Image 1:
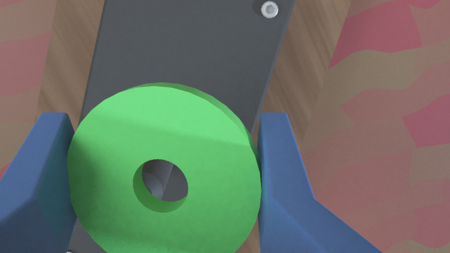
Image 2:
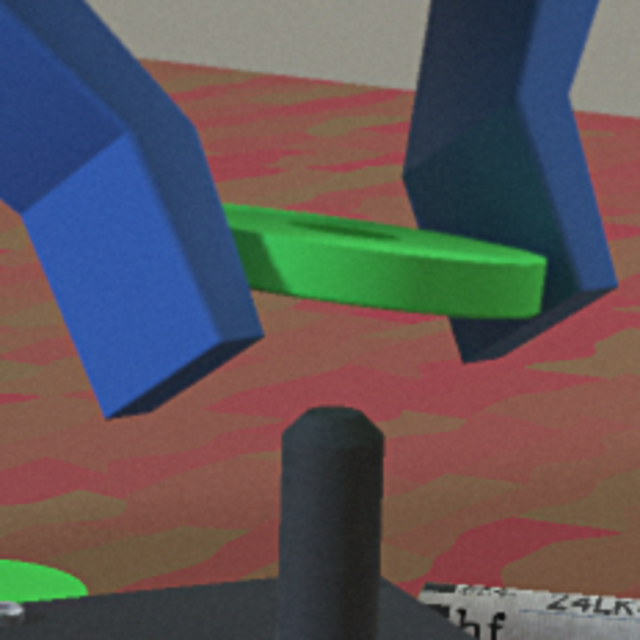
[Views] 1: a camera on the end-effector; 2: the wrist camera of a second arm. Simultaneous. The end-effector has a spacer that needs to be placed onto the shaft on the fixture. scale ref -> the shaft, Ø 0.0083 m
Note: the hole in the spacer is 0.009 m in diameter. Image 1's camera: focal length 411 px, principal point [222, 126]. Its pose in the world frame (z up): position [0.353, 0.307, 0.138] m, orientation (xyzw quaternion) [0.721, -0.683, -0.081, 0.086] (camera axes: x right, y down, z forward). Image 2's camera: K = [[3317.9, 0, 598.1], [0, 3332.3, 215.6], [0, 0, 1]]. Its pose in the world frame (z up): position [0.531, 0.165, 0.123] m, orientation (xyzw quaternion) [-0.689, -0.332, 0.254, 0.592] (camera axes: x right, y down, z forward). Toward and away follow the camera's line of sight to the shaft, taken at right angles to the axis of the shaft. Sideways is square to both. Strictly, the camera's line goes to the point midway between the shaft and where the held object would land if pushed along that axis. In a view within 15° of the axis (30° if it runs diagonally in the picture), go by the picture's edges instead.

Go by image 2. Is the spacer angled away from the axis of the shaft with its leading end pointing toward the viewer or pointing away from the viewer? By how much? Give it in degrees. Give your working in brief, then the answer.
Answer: Leading end at [336, 285]
10 mm back along its center line: [354, 156]
If it were straight, that would be at [340, 156]
The difference has a component of 2.2 px away from the viewer
At about 2.02 px/mm, that's 2.2 / 2.02 = 1.1 mm
Its rear end leans asin(1.1 / 10) = 6° that way, so its leading end points toward the viewer
Final answer: 6° toward

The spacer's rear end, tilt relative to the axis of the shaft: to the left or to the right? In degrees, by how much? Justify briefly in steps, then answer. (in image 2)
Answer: Leading end at [336, 285]
10 mm back along its center line: [354, 156]
If it were straight, that would be at [340, 156]
The difference has a component of 14.5 px to the right
At about 13.08 px/mm, that's 14.5 / 13.08 = 1.1 mm
Its rear end leans asin(1.1 / 10) = 6° that way, so its leading end points to the left
Final answer: 6° right

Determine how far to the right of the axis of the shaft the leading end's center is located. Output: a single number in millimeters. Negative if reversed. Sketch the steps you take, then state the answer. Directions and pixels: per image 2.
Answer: Leading end at [336, 285], shaft at [334, 412]
Gap along the axis ≈ 12.6 mm
Pushed straight on, it lands at [331, 445]
Its miss has a component of 1.7 px to the left
Scale that way ≈ 12.65 px/mm
Offset = 1.7 / 12.65 = 0.1 mm
Final answer: -0.1

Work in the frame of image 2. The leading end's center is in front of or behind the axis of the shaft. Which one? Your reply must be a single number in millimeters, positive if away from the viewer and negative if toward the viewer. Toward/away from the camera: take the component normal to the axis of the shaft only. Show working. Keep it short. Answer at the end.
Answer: Image 2: leading end at [336, 285], shaft at [334, 412]
Image 1: leading end at [167, 176], shaft at [140, 195]
Let g be the gap along the axis, d the offset away from image 2's camera, and s the offset to the right in image 2
s ≈ -0.1 mm
In image 2 it looks 9.7 mm out along the axis: 0.97 g + 0.23 d = 9.7
In image 1 it looks -4.5 mm out along the axis: 0.43 g + 0.88 d - 0.2 s = -4.5
Solving: g = 12.7 mm, d = -11.3 mm
Final answer: -11.3

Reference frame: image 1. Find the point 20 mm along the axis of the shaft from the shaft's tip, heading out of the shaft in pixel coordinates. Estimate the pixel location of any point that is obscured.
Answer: [115, 246]

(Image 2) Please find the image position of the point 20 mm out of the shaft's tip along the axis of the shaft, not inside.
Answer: [341, 167]

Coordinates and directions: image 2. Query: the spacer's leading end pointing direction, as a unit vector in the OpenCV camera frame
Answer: [-0.15, 0.99, 0.05]

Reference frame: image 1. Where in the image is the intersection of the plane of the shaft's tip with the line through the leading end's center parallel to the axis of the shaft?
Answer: [176, 153]
